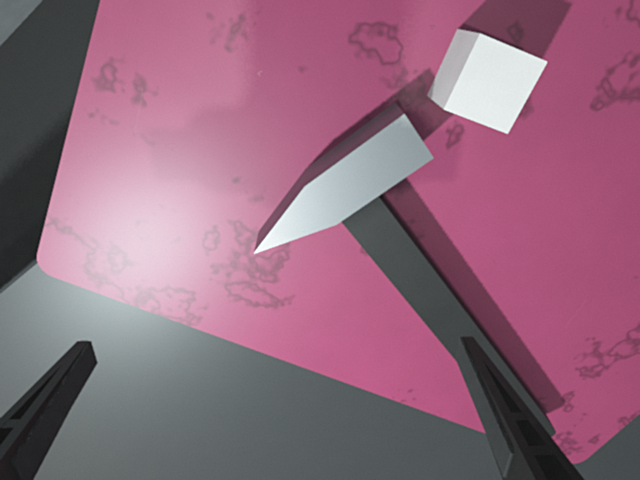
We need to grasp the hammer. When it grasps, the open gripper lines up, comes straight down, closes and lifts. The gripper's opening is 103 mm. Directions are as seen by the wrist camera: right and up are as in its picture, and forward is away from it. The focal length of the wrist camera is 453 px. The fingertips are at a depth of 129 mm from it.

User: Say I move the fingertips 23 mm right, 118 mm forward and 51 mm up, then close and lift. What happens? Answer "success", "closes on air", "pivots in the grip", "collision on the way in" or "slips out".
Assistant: slips out
